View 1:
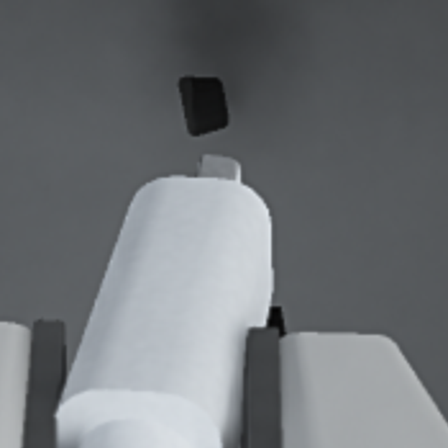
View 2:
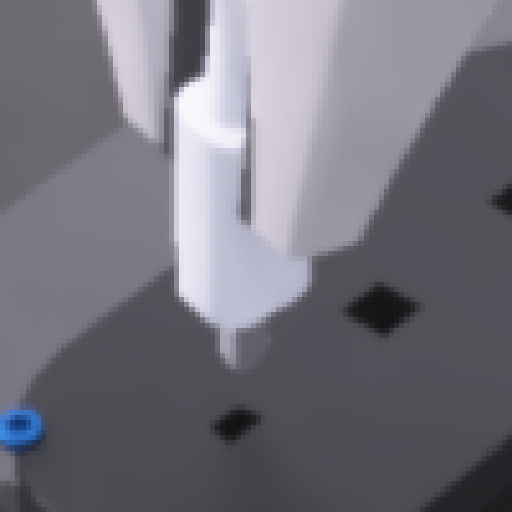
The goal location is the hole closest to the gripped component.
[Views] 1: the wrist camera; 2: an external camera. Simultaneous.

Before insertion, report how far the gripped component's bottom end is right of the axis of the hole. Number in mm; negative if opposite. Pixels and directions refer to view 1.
1.8

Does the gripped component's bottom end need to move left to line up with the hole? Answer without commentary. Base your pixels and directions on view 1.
yes

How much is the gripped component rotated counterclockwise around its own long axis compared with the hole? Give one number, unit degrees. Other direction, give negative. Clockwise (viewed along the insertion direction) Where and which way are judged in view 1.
-8

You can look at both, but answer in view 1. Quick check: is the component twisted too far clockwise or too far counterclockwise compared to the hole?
clockwise

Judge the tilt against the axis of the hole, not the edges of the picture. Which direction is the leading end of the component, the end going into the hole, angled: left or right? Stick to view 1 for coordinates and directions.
right

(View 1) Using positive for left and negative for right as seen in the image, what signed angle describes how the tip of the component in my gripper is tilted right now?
-6°

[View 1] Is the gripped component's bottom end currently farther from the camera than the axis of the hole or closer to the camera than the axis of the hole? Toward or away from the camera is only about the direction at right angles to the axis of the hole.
farther
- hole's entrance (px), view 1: (204, 105)
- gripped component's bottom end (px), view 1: (225, 168)
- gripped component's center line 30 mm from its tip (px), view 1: (150, 432)
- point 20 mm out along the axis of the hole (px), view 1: (188, 259)
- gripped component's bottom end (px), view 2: (243, 365)
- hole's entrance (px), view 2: (235, 423)
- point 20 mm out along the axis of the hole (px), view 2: (224, 259)
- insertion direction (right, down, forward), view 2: [0.01, 0.74, 0.68]
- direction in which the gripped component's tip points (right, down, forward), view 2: [-0.05, 0.68, 0.73]
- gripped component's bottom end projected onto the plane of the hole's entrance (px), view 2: (246, 402)
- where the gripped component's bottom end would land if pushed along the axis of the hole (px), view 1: (227, 137)

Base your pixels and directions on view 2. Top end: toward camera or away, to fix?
away

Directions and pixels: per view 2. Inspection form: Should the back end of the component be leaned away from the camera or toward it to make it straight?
The back end should be leaned 5° away from the camera.
